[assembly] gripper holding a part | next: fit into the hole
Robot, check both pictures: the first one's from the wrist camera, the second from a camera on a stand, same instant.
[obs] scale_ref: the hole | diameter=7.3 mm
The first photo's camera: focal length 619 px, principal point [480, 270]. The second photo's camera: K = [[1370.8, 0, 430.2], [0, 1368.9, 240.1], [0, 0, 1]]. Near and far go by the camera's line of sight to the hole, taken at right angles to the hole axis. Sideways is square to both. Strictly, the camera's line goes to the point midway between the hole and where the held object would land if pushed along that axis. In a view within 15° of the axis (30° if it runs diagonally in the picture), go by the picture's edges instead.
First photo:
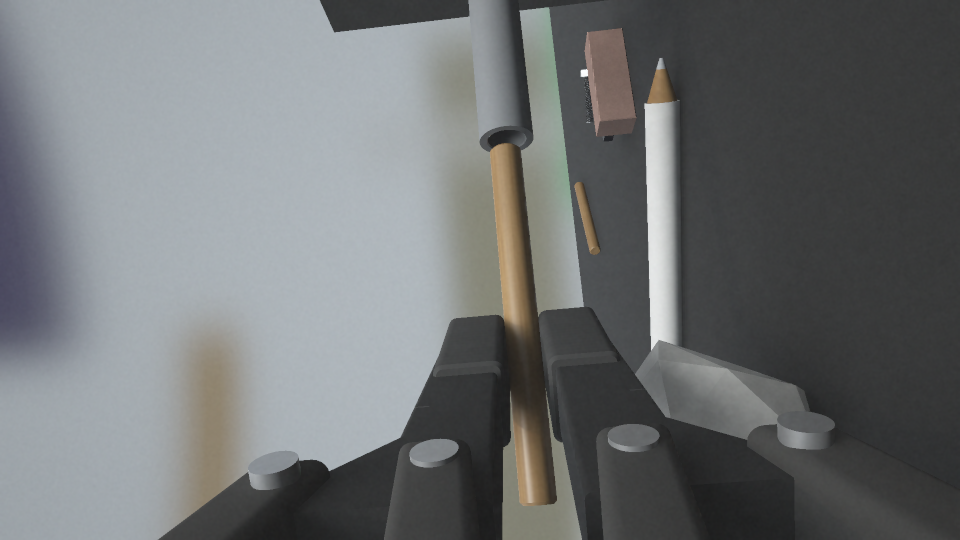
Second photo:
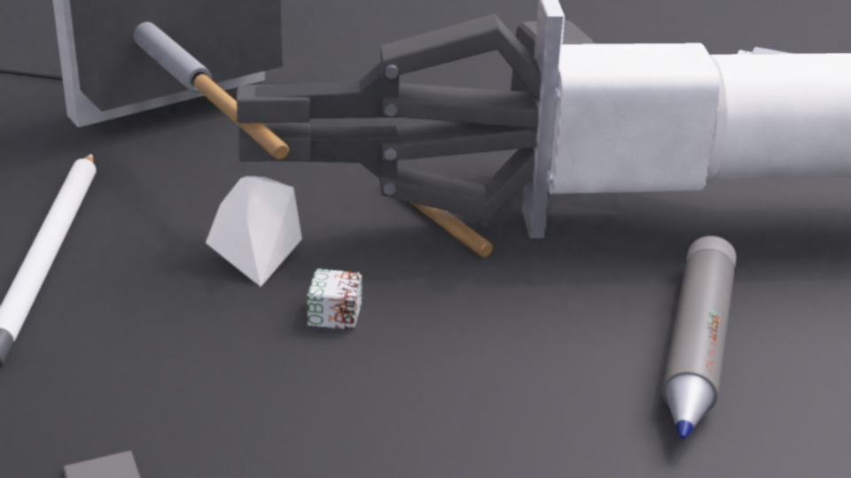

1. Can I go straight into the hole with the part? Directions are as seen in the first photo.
Yes. It's lined up and straight, so slide it straight in.
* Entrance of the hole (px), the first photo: [506, 140]
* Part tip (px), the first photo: [505, 149]
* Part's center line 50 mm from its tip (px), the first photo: [530, 412]
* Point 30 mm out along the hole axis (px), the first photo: [520, 287]
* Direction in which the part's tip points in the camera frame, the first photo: [-0.07, -0.95, 0.32]
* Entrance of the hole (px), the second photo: [199, 80]
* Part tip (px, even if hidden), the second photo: [200, 81]
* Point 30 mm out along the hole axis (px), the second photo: [235, 111]
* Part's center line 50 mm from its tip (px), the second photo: [261, 135]
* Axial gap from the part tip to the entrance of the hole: 2 mm
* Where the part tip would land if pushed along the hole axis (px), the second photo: [198, 79]
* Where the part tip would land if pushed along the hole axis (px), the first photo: [504, 141]
